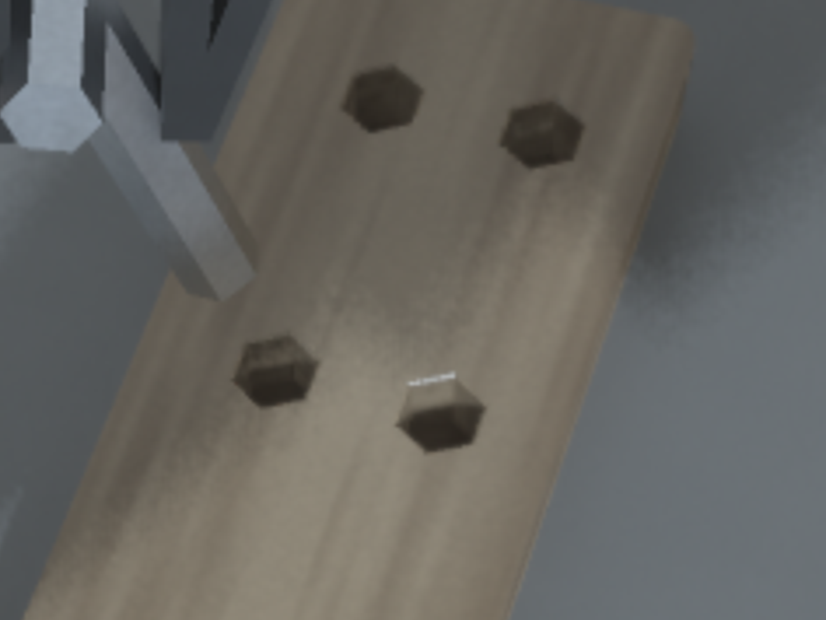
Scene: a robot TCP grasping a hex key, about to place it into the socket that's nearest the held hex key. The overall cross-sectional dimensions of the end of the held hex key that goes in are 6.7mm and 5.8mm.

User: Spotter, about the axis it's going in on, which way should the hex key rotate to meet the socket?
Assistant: Clockwise

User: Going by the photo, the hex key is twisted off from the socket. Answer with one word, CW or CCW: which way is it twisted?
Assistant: CCW

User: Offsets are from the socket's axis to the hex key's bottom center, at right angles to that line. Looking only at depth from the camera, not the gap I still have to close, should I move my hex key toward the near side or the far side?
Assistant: Toward the near side.

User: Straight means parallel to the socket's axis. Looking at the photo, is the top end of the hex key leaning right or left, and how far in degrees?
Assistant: Left, 16°

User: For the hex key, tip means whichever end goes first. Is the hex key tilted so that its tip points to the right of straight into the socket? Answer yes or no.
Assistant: yes

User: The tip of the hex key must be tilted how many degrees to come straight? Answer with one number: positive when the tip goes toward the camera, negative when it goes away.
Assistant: -8°

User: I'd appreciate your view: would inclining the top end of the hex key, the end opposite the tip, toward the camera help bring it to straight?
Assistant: Yes

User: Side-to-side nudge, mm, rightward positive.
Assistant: 3 mm
